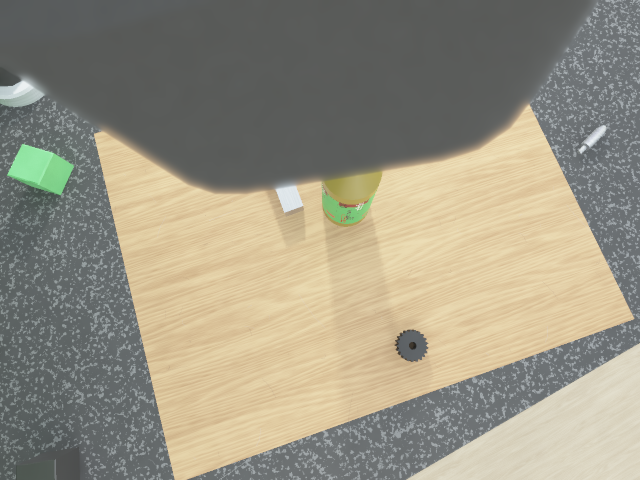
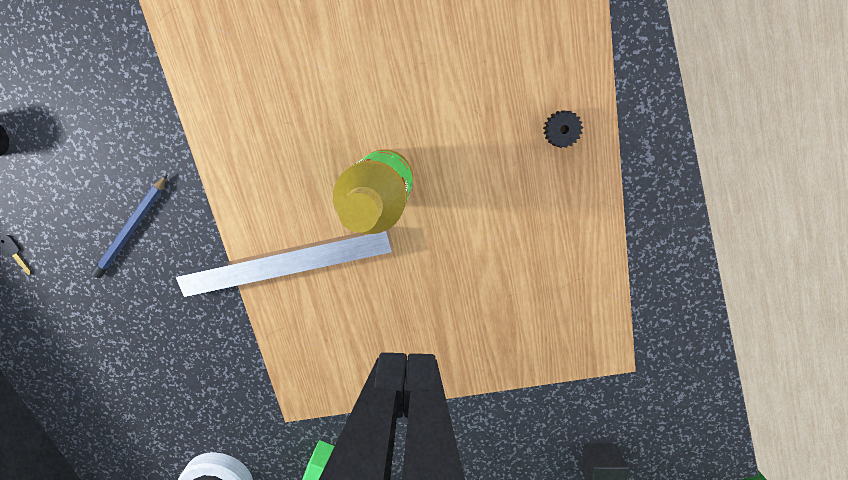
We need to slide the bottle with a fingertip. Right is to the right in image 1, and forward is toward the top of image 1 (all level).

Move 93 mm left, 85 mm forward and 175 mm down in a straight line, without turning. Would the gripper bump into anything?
No.
